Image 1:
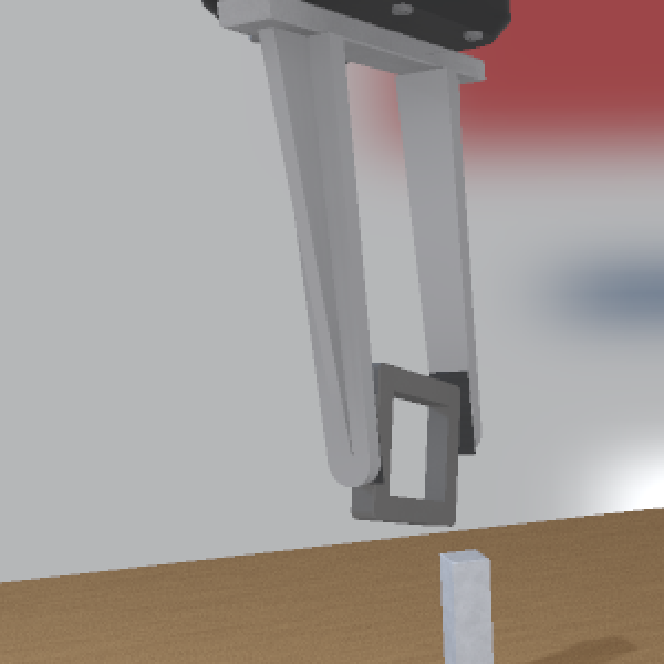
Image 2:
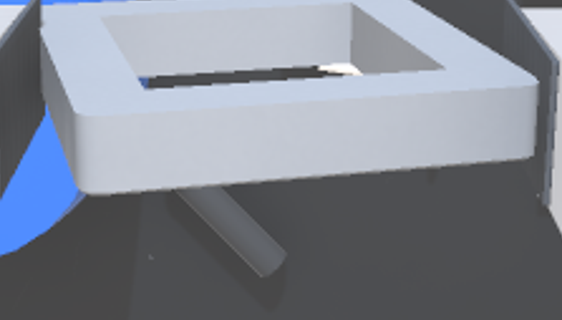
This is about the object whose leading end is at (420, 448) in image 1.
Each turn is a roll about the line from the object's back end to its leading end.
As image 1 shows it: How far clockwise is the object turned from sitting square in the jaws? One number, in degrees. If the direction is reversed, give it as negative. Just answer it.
+15
